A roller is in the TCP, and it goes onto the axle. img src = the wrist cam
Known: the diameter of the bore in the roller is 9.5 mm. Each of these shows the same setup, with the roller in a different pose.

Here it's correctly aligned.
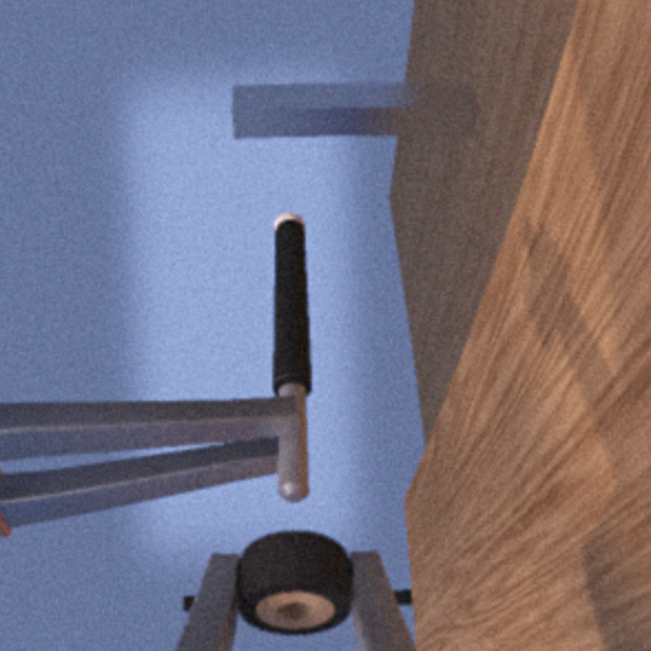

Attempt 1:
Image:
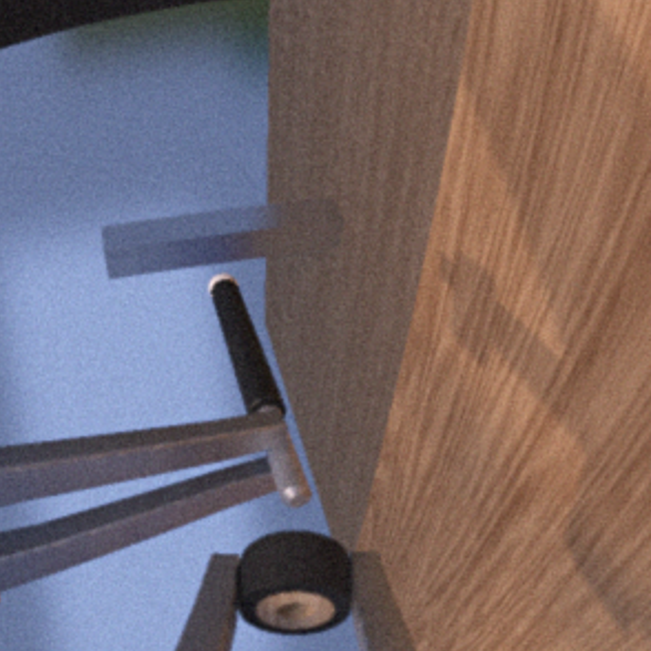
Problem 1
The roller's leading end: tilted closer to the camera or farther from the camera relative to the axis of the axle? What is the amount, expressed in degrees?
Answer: closer, 8°
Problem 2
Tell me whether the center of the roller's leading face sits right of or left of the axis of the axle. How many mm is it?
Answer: left, 6.0 mm
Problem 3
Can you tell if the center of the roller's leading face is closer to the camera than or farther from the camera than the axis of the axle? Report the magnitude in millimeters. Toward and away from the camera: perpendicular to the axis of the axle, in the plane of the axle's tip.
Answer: farther, 2.2 mm
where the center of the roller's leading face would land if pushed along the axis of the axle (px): [280, 513]

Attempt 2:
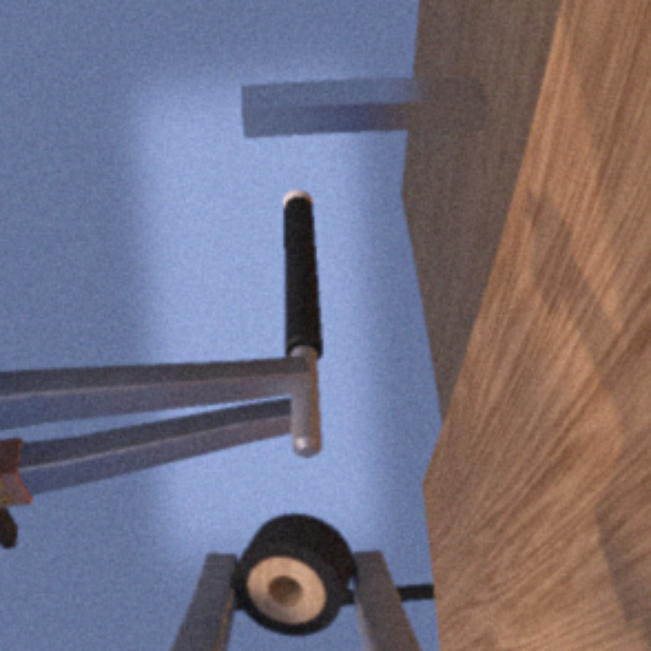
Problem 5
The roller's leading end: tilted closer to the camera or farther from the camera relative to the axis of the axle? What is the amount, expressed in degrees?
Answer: farther, 26°
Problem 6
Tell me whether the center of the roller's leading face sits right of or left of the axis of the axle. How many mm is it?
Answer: left, 2.1 mm
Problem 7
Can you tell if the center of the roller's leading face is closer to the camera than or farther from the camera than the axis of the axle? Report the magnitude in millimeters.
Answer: farther, 5.4 mm
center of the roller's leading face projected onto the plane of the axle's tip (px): [300, 464]

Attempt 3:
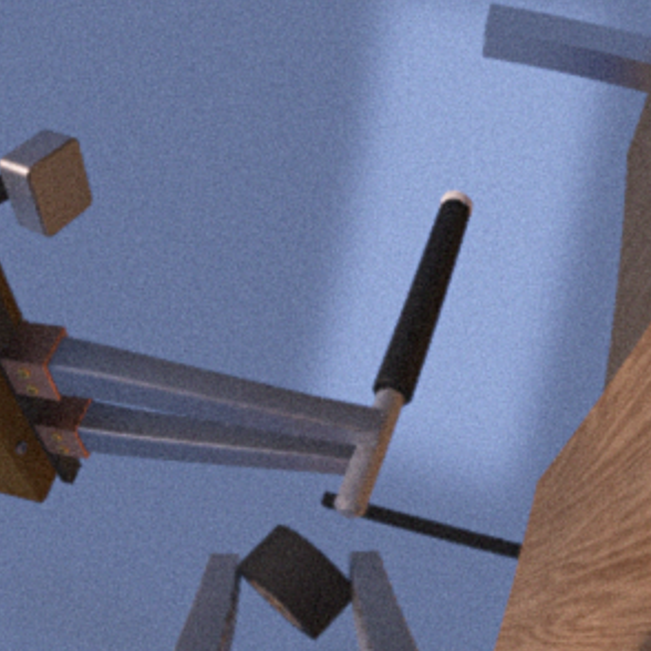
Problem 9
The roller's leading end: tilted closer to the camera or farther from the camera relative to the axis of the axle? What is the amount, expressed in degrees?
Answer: closer, 12°
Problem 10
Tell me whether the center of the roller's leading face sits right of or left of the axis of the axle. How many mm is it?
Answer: left, 3.0 mm
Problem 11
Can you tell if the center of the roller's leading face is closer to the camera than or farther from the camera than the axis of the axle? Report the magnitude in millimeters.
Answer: closer, 1.4 mm
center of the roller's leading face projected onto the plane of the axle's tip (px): [338, 508]

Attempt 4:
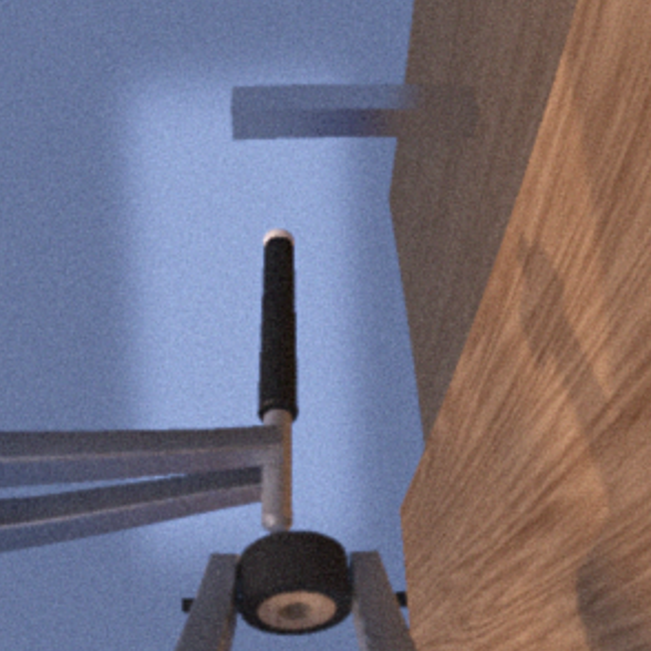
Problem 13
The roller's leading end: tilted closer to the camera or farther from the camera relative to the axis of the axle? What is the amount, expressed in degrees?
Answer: 0°
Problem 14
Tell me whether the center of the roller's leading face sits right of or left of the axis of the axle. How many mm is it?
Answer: right, 4.5 mm
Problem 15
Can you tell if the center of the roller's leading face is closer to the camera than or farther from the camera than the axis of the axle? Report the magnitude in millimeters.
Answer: closer, 3.0 mm
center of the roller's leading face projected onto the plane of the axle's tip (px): [292, 523]

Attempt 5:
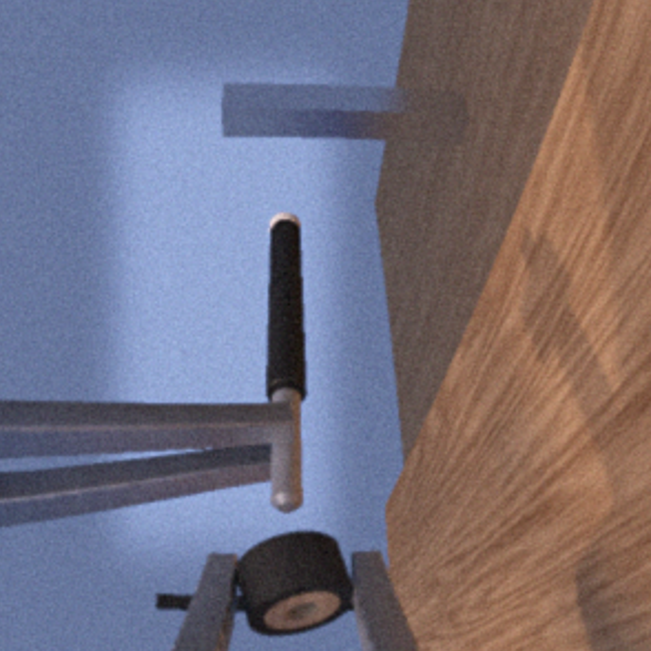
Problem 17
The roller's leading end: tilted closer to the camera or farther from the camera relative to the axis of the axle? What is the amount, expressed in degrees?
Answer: closer, 3°
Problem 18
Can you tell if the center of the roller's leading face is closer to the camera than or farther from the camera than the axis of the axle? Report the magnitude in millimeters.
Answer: farther, 3.9 mm
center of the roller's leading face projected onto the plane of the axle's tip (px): [286, 516]

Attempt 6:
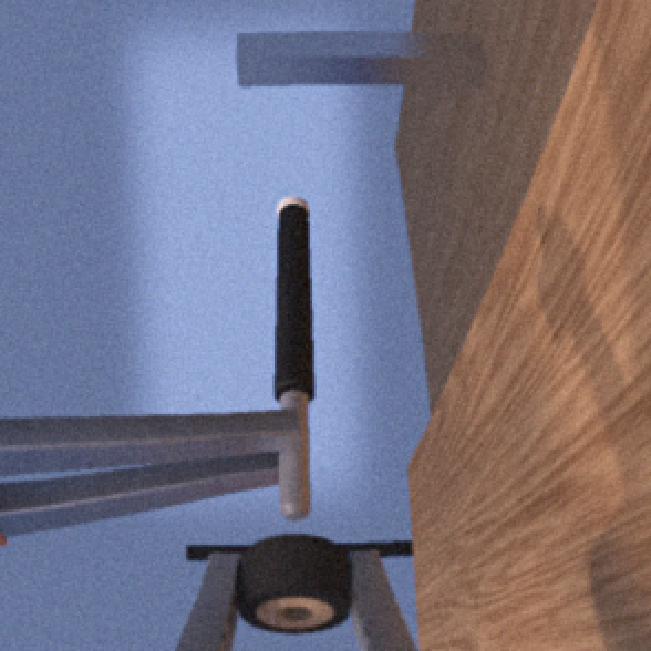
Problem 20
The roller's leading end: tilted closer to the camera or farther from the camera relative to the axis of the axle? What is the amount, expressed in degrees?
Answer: 0°
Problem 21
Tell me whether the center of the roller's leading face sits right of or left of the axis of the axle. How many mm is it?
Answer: 0.0 mm
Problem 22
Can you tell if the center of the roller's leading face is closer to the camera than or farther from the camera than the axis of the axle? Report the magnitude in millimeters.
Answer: closer, 0.1 mm
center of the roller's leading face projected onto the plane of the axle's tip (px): [294, 517]

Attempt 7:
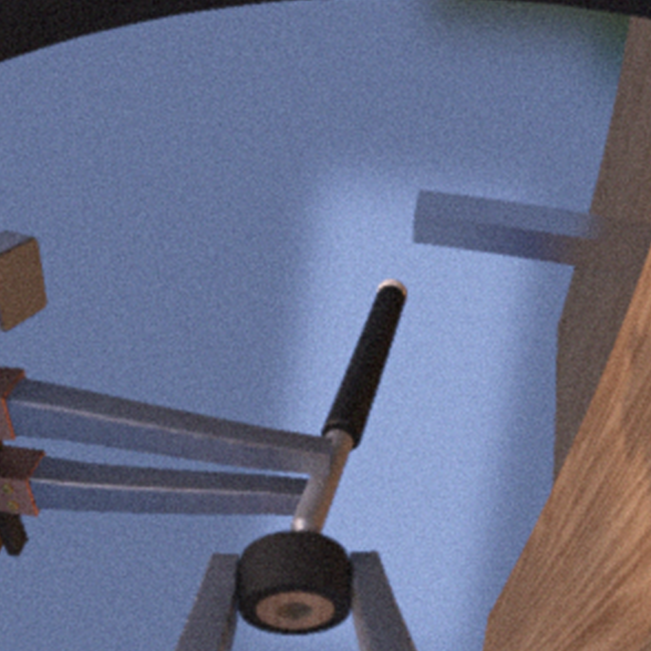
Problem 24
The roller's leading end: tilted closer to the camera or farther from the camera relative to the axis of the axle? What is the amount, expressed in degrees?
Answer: closer, 5°
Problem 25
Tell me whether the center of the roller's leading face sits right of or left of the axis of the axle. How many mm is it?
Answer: 0.0 mm
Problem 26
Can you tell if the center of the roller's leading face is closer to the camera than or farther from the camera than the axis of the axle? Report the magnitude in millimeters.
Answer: 0.0 mm
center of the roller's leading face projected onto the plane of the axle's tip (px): [303, 535]
